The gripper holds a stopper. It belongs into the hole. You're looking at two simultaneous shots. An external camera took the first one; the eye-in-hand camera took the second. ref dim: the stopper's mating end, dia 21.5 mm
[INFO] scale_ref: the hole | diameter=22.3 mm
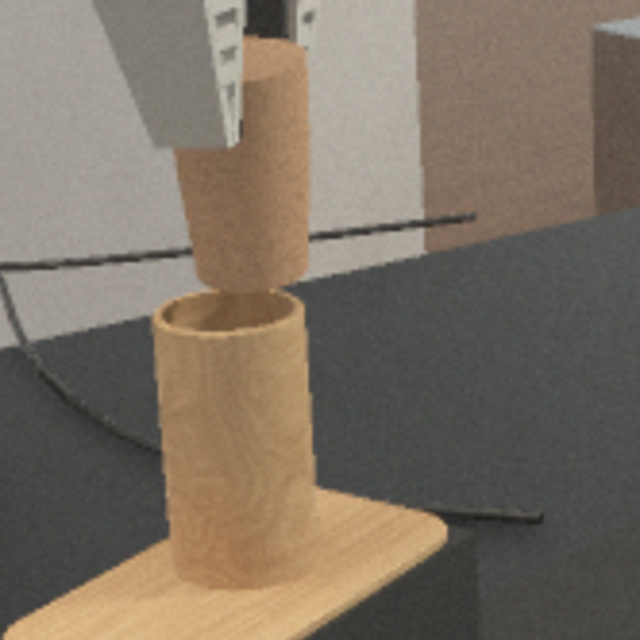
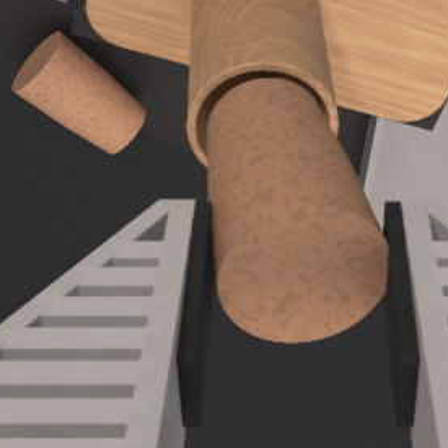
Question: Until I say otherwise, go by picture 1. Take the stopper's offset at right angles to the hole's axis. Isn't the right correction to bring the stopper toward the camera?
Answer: No
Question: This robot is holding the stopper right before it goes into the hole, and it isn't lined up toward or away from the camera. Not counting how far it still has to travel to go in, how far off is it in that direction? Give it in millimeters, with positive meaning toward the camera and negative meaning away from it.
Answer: +2 mm
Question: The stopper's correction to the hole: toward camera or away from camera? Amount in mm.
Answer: Away from camera, 2 mm.
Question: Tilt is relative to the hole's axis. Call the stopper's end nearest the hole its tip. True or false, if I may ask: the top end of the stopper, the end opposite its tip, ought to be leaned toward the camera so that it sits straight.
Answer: False
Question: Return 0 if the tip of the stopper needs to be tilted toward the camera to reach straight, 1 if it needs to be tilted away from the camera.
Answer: 0
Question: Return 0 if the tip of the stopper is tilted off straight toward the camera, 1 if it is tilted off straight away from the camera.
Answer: 1
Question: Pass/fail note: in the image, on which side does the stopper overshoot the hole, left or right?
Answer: Right
